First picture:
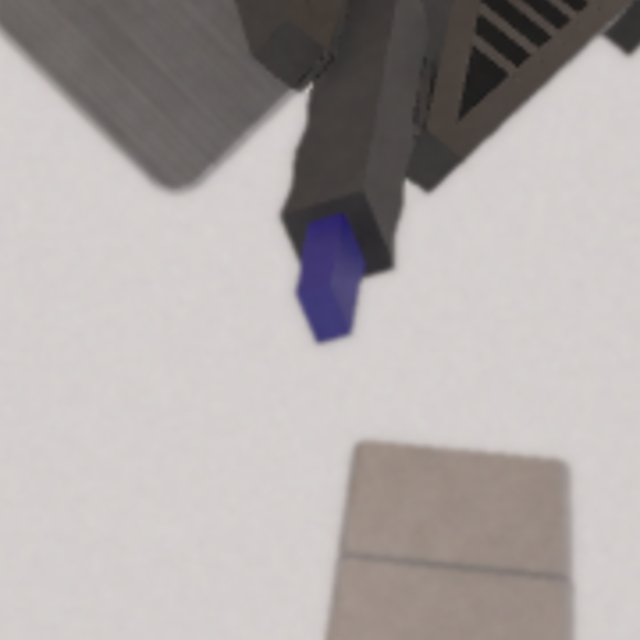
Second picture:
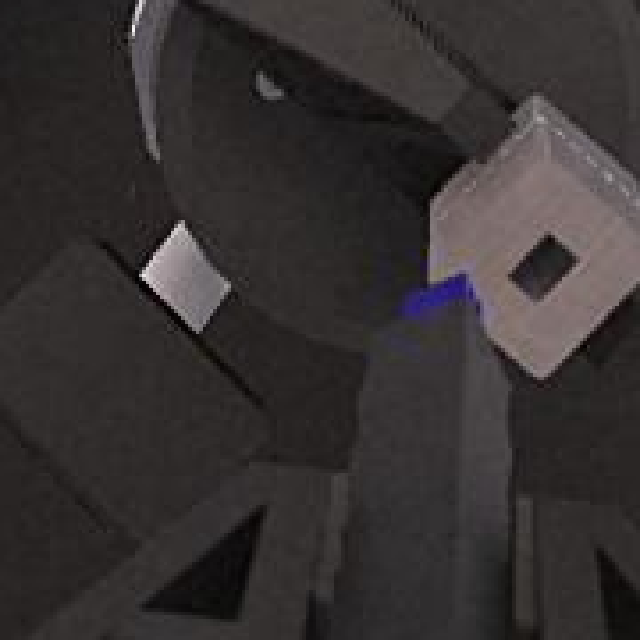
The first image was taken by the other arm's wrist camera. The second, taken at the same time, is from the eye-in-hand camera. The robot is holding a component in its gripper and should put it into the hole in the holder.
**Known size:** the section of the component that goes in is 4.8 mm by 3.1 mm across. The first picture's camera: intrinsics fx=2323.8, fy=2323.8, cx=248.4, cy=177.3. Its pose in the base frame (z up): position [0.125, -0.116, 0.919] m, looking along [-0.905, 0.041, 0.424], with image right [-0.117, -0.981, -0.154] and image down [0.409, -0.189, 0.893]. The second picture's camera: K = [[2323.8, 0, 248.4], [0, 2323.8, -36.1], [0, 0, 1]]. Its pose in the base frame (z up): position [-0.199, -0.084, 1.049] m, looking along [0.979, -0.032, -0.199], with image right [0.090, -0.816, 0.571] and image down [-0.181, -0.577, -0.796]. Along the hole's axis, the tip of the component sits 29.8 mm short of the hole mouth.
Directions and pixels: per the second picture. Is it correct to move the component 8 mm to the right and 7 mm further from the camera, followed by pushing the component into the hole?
Not yet. Roll the component 24 degrees anticlockwise, as seen from its rear end. Then make that move, and guide it straight in.
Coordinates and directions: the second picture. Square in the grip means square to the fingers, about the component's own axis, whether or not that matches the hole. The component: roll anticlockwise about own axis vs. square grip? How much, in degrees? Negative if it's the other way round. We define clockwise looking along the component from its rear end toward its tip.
30
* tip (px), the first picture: [323, 316]
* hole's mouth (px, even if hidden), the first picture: [452, 554]
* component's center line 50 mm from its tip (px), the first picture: [372, 59]
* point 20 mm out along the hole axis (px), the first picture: [462, 401]
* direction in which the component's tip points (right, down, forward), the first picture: [-0.12, 0.44, -0.89]
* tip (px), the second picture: [444, 299]
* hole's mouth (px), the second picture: [543, 268]
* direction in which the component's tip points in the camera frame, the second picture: [0.11, -0.20, 0.97]
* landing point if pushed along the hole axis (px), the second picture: [444, 192]
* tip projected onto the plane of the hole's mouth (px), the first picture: [283, 527]
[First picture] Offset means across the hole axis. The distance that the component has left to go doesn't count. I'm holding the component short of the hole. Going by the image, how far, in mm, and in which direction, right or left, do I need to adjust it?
11 mm, right
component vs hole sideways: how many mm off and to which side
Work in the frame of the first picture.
11 mm, left
